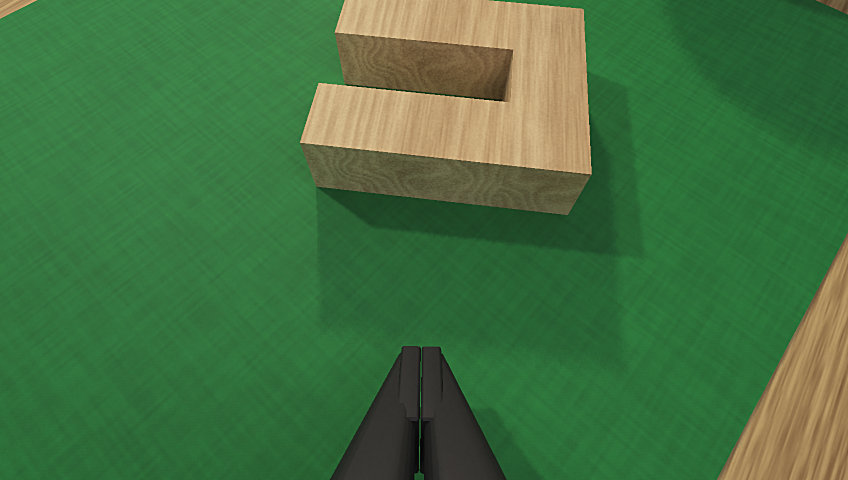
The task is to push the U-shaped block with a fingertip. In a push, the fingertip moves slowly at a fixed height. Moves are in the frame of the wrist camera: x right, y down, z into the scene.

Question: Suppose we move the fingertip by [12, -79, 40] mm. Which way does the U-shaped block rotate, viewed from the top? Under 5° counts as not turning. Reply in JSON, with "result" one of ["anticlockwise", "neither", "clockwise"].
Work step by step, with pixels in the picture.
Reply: The push goes from [420, 370] to [456, 111].
In the picture, it goes mostly up.
The center of mass is at [463, 96].
The push's line passes through the center of mass.
Pushing up, through the center of mass, slides it with almost no turn.
Answer: {"result": "neither"}
